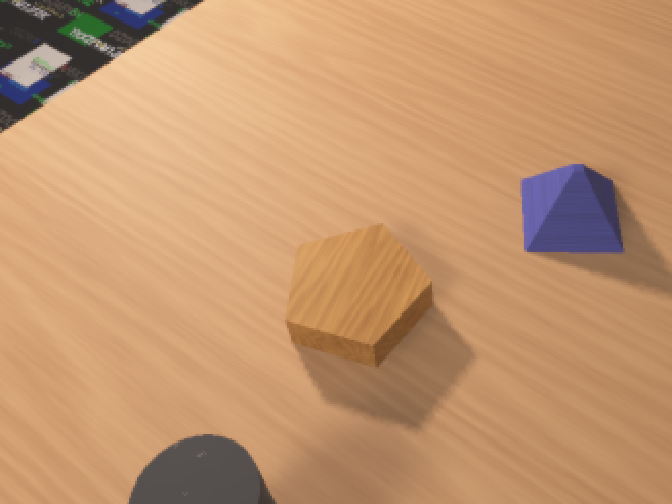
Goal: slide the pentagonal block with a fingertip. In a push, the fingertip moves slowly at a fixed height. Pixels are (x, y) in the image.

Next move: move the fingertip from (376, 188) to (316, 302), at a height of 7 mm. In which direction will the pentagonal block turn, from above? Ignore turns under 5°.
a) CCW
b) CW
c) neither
a
